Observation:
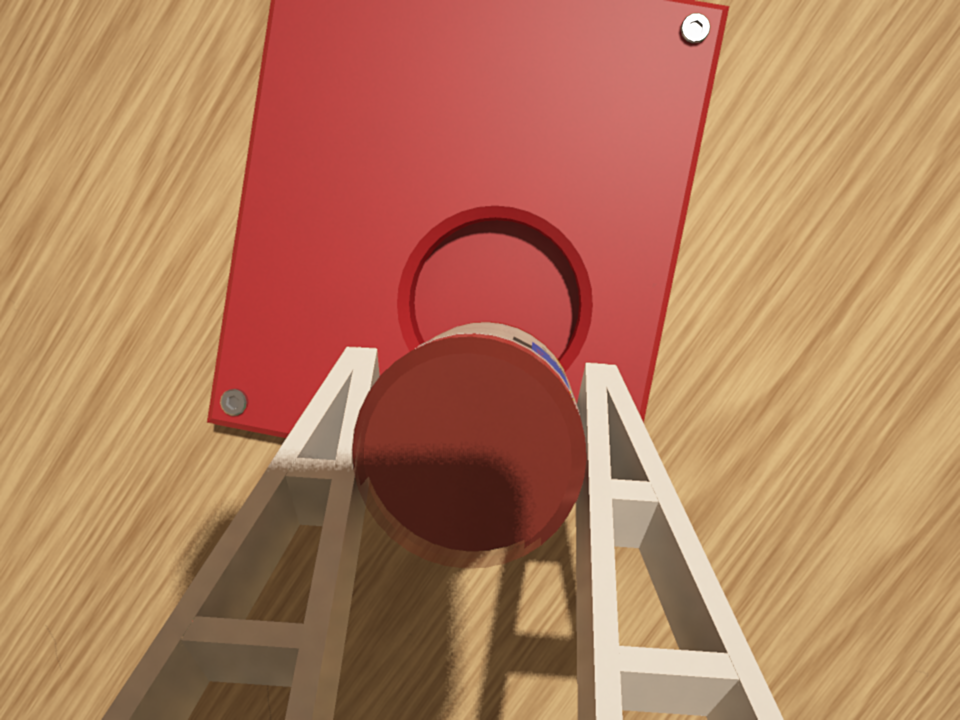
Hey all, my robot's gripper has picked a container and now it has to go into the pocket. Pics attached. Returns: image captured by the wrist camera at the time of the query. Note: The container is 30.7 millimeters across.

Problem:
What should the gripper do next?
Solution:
Shift the container 1.0 mm right and 18.1 mm up in the image. Then slide it straight in.
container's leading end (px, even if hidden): (487, 405)
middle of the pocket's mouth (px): (494, 304)
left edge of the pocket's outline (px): (407, 304)
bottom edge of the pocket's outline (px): (494, 391)
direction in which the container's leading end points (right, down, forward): [0.06, -0.09, 0.99]
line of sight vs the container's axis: 9 degrees
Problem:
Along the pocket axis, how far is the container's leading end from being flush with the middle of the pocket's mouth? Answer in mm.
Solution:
Hard to tell from nearly end-on: about 0 to 14 mm. A side view would help.
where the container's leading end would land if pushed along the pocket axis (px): (488, 401)
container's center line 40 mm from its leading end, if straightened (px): (470, 447)
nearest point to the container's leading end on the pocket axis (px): (492, 305)
